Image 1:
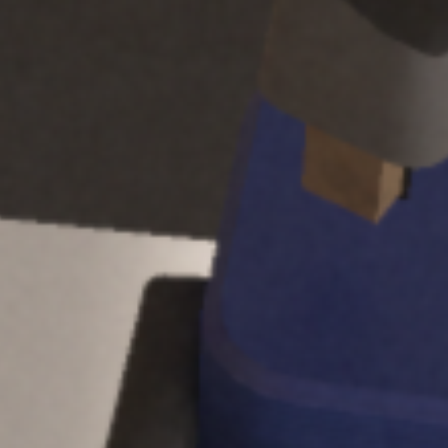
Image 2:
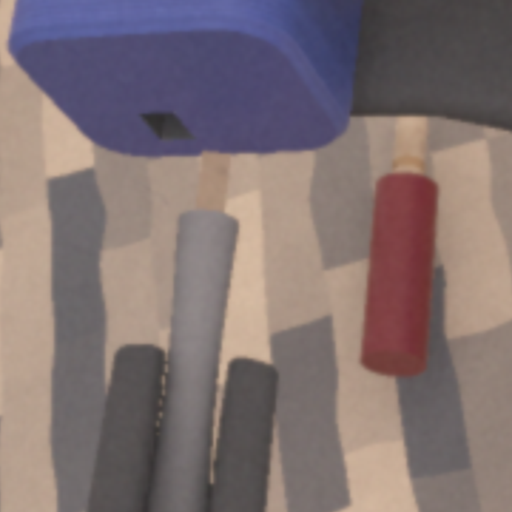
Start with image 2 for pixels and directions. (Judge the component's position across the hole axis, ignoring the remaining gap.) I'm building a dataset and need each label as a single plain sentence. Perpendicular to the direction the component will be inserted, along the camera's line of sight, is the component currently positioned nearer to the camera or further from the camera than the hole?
It is positioned nearer to the camera.
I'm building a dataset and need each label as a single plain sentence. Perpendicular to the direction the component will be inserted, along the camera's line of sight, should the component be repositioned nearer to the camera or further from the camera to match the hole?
It should be repositioned further from the camera.
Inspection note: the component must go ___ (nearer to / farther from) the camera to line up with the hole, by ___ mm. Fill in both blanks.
Farther from, 1.7 mm
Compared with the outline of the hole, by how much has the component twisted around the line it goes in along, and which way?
Clockwise, 23°.
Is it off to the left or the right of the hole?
right
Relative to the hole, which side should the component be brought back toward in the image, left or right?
Left
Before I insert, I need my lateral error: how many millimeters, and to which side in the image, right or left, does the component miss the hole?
4.3 mm, right
